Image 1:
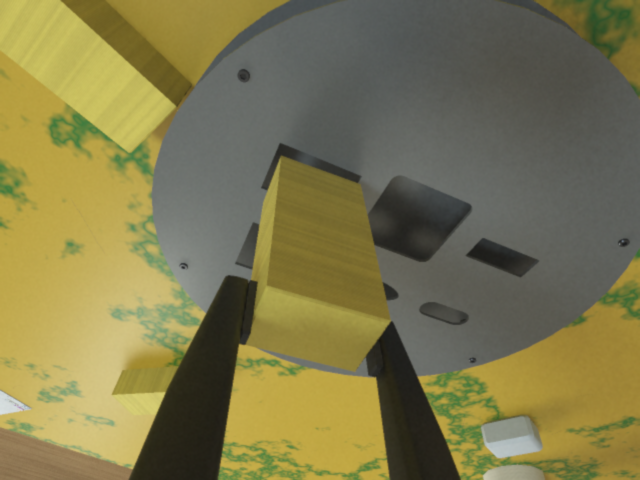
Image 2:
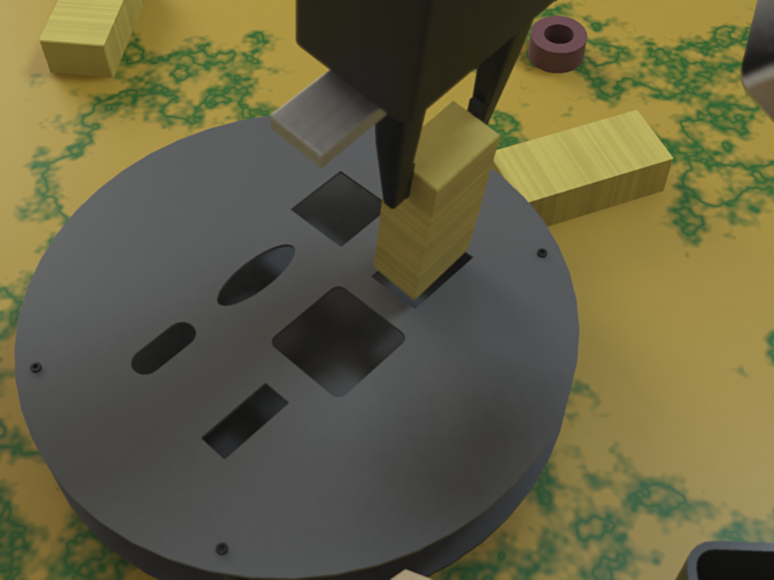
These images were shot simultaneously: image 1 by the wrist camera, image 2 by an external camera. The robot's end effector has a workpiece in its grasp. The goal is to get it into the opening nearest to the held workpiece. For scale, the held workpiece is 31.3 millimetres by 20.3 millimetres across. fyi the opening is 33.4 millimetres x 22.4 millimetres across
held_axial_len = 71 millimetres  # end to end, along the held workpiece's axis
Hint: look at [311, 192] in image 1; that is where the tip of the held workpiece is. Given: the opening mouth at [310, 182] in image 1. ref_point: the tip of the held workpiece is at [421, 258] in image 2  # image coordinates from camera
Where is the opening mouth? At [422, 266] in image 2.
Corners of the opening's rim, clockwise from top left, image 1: [279, 142], [362, 176], [337, 217], [260, 188]
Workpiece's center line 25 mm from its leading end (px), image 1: [312, 229]
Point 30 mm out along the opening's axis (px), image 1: [303, 233]
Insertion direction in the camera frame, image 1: [0.06, -0.67, 0.74]
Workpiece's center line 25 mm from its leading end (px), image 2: [428, 222]
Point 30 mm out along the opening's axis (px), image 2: [424, 215]
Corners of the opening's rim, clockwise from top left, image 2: [370, 276], [429, 226], [473, 257], [414, 309]
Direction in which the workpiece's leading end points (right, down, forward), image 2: [-0.07, 0.49, 0.87]
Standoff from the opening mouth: 6.2 mm
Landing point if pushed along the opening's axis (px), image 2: [421, 268]
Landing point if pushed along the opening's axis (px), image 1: [312, 183]
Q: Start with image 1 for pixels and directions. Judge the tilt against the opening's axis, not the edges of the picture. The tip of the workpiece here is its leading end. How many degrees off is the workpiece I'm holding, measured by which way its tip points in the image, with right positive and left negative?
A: -4°
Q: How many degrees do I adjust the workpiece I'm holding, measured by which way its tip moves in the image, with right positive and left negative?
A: 4°
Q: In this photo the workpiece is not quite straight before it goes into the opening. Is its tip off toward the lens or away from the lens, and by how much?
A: Away from the lens, 8°
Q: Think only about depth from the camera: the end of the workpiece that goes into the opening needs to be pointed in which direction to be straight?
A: Toward the camera
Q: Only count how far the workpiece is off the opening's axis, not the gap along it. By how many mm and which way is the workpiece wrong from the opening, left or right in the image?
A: 0.9 mm right
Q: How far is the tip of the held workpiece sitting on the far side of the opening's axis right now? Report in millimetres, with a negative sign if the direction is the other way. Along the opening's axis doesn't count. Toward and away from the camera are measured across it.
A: 0.2
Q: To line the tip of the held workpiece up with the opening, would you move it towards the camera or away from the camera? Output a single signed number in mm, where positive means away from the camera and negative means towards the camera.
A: -0.2
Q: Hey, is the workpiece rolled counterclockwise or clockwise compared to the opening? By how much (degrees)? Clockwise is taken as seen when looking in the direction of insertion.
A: 1 deg counterclockwise
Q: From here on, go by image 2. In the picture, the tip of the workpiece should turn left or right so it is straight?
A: right
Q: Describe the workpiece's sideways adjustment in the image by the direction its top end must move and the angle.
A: Left, 5°
